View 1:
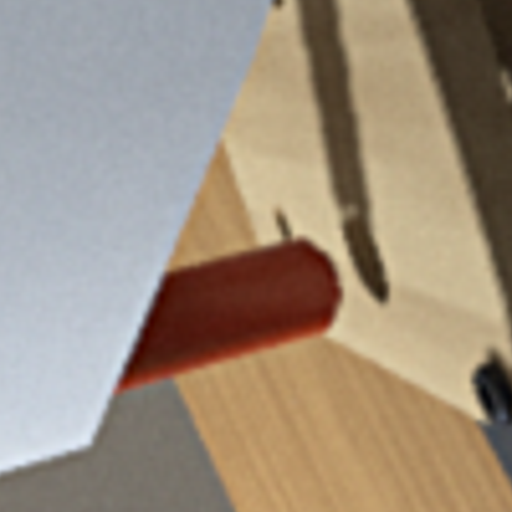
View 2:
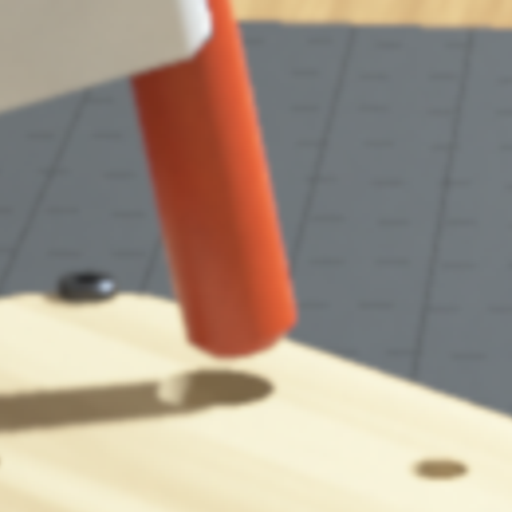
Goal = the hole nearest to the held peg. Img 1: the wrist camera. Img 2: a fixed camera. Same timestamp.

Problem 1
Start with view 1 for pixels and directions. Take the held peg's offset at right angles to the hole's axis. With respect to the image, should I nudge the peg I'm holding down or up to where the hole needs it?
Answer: up
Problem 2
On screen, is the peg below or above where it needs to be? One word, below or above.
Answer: below
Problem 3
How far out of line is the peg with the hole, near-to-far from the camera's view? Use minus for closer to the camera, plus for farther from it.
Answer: +2.6 mm
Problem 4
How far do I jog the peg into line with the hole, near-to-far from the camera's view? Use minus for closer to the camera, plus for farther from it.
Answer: -2.6 mm
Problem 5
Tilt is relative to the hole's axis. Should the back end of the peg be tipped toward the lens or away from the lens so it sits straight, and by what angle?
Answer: Away from the lens, 10°
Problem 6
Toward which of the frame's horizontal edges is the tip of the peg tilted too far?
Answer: Toward the bottom edge
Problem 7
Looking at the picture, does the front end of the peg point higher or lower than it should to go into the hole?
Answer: lower
